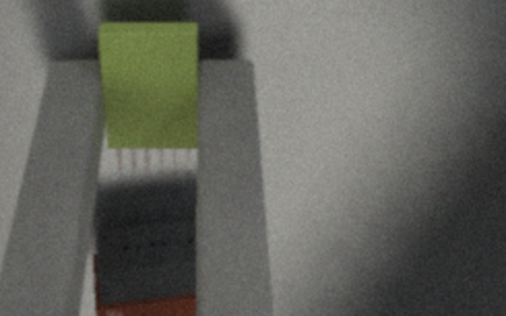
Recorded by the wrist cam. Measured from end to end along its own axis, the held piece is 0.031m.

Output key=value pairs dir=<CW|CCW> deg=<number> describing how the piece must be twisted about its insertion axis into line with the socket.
dir=CCW deg=8
